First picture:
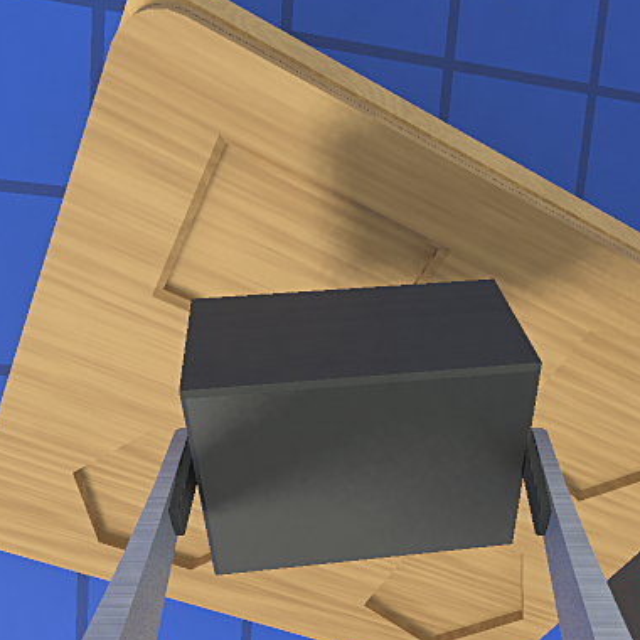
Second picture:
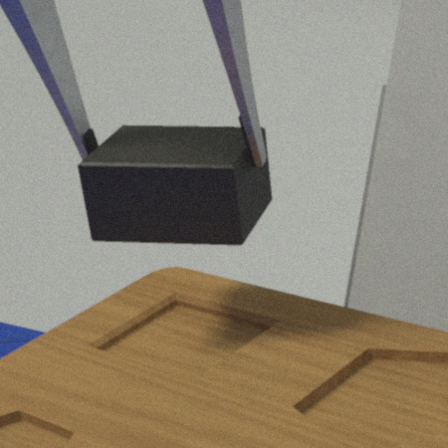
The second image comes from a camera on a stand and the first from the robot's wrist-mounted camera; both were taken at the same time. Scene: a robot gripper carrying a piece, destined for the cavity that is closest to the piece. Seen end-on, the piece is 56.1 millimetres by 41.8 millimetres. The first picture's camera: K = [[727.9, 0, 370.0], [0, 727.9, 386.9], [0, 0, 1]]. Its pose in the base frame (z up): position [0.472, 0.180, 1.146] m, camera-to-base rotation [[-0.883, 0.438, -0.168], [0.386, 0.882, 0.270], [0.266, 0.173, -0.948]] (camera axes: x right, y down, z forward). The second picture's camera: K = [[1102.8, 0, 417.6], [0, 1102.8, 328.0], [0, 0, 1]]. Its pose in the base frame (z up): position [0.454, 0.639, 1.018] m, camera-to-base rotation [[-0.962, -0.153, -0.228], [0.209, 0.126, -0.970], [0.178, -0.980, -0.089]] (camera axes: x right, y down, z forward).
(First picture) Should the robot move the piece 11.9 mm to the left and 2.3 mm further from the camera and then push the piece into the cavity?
No. Swing the piece's back end 6 degrees to the left, pivoting on its leading end. Roll it 29 degrees clockwise, as seen from its back end. Then make that move, and push it straight in.
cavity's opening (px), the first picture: [299, 273]
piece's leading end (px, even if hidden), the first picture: [347, 378]
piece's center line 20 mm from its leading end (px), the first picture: [359, 441]
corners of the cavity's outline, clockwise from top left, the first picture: [224, 145], [440, 252], [359, 375], [161, 293]
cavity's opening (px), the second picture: [183, 333]
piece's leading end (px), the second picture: [185, 221]
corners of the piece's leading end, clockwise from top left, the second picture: [134, 199], [269, 202], [241, 245], [95, 241]
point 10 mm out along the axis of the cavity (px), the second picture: [177, 310]
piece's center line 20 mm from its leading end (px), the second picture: [178, 170]
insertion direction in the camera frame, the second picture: [0.13, 0.86, 0.49]
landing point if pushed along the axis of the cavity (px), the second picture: [213, 329]
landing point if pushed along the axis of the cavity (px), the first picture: [346, 267]
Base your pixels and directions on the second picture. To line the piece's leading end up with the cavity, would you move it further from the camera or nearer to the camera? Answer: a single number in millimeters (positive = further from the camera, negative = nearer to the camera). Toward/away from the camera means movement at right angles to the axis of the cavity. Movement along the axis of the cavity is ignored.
+3.8
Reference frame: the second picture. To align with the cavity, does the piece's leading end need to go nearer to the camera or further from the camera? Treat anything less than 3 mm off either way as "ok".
further
